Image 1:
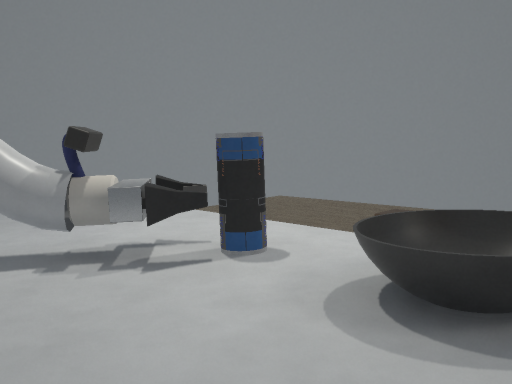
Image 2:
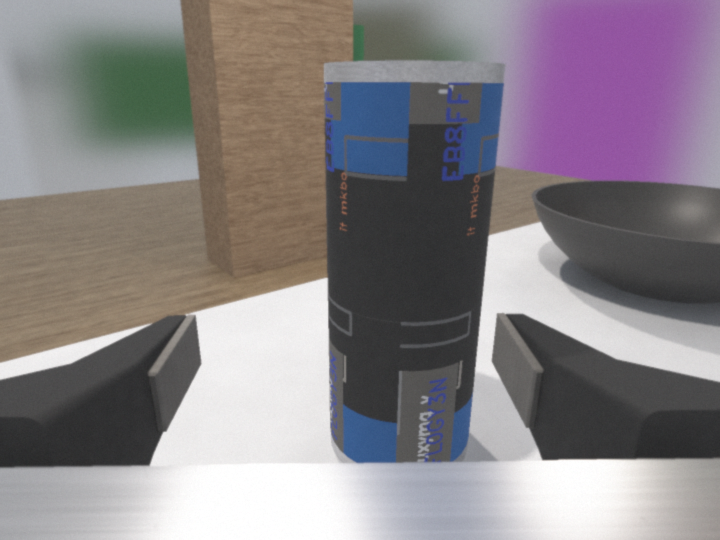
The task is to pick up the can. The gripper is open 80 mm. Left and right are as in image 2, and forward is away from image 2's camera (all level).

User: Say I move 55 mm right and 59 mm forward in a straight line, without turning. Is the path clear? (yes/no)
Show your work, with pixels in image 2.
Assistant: Path of the gripper's tip: (347, 338) to (495, 265)
Height above the table: 64 mm to 64 mm
After 49 mm, a finger hits the can at (329, 269).
Answer: no
